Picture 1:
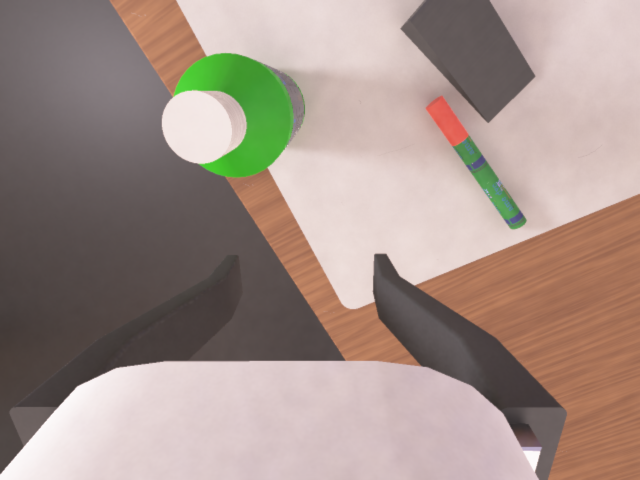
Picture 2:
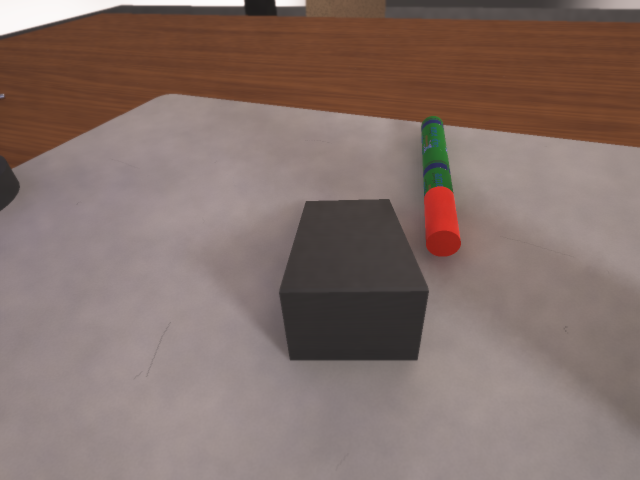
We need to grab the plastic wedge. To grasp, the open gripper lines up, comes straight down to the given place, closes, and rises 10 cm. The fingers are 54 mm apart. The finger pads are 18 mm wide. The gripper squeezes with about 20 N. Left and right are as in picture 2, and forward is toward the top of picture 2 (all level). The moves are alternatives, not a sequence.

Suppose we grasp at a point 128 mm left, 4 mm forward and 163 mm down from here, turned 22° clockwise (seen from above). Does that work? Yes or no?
No

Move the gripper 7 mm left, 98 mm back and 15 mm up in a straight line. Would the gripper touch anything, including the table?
No.

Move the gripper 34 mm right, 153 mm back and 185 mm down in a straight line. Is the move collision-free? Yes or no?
No
